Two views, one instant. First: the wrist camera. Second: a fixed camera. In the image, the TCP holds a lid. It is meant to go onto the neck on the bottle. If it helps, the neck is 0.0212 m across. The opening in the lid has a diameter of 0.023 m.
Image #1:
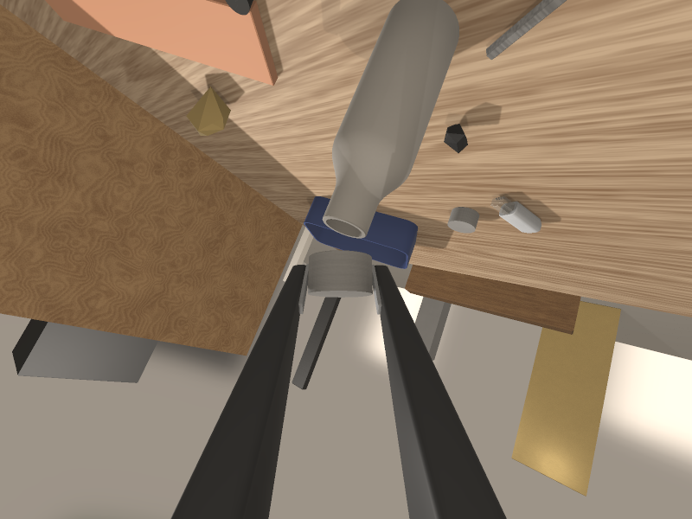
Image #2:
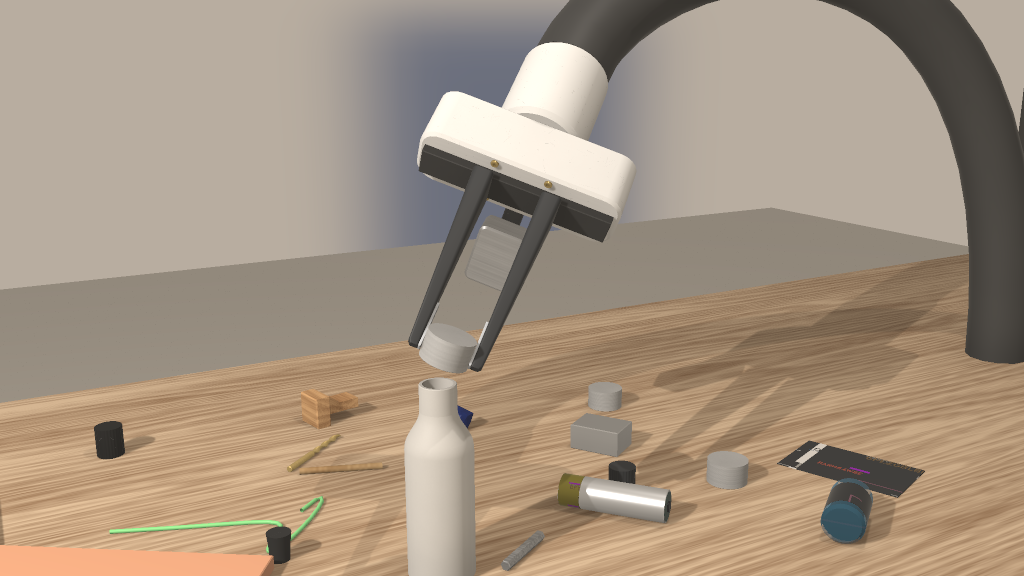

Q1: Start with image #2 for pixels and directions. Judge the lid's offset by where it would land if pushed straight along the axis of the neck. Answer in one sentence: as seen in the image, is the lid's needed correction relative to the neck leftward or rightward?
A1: Its needed correction is leftward.
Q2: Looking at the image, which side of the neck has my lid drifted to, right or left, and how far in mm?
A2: Right, 3.1 mm
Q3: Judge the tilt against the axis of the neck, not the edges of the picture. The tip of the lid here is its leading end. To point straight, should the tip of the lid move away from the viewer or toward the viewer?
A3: toward
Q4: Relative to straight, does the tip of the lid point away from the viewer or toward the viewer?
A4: away
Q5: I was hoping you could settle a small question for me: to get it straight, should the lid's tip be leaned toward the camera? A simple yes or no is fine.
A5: Yes
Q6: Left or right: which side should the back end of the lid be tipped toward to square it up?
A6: Left
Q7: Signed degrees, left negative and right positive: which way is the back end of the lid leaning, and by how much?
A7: +20°
